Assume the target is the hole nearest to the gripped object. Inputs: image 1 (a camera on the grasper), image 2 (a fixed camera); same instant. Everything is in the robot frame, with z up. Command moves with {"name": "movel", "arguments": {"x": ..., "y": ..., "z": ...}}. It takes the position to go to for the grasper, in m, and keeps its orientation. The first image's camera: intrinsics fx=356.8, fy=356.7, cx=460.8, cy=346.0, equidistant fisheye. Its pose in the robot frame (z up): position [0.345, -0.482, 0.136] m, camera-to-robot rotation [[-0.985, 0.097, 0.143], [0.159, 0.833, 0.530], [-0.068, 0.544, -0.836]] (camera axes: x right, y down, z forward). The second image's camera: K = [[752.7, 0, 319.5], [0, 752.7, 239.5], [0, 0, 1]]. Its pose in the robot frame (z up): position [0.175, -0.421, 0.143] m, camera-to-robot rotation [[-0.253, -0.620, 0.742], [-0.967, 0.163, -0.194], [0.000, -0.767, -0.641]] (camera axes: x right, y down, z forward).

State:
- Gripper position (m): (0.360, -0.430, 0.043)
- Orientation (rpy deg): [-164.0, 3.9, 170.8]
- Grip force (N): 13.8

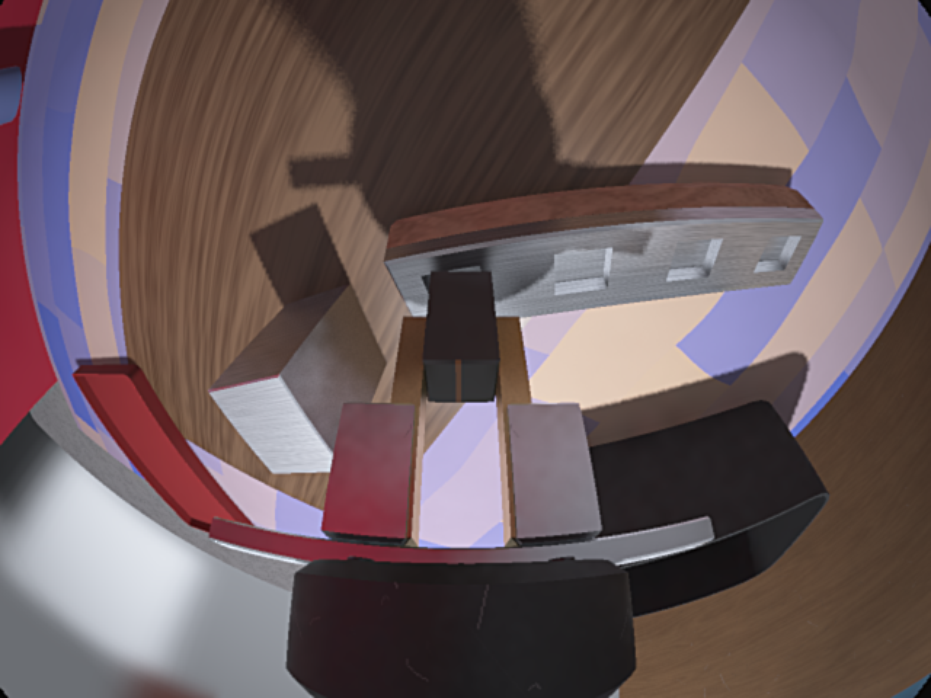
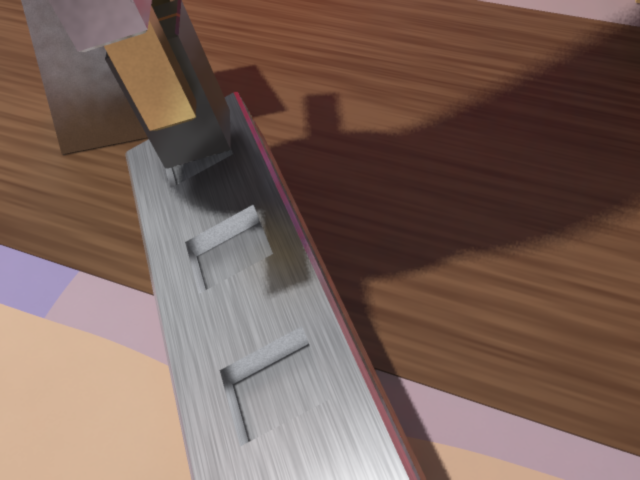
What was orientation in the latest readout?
[-164.0, 3.9, 170.8]
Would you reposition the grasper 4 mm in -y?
{"name": "movel", "arguments": {"x": 0.360, "y": -0.434, "z": 0.043}}
